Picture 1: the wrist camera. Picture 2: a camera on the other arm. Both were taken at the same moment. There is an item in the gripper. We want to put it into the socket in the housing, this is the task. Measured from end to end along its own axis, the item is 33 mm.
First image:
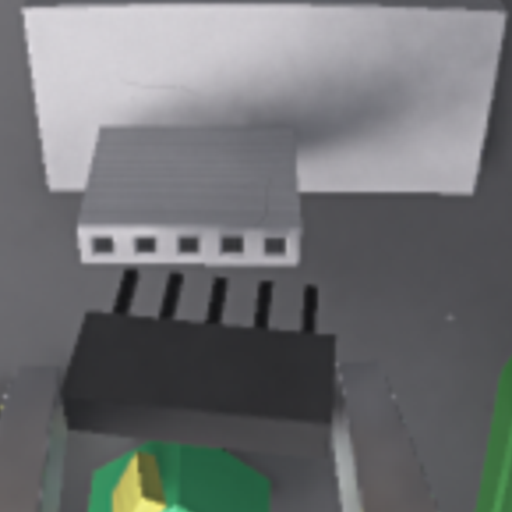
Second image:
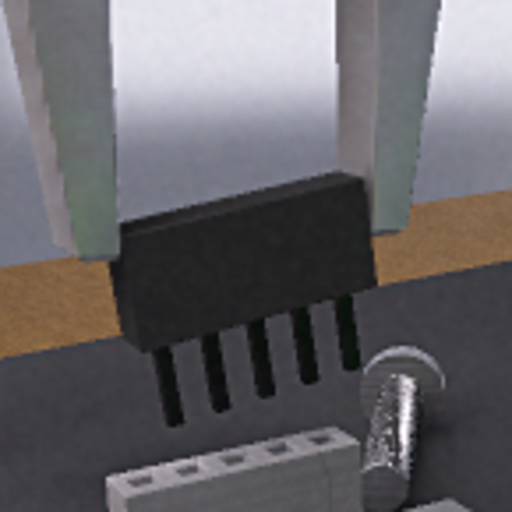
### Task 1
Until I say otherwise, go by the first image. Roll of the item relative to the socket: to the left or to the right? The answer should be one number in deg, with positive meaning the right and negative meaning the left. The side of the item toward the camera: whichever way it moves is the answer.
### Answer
1

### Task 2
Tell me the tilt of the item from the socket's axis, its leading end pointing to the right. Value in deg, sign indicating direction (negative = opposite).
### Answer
6
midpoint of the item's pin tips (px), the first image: x=220, y=281
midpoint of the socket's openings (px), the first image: x=189, y=246
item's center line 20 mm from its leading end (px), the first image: x=205, y=366
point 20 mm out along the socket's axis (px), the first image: x=183, y=324
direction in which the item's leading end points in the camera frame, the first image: [0.12, -0.65, 0.75]
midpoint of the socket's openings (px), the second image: x=236, y=457
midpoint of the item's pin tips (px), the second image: x=266, y=395
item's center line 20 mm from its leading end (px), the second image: x=247, y=278
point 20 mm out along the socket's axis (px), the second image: x=228, y=339
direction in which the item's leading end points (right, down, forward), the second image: [0.13, 0.94, 0.31]
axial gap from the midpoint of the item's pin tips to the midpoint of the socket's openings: 9.5 mm
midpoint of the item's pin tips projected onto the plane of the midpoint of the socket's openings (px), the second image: x=269, y=450
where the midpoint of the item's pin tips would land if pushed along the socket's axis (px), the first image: x=221, y=246
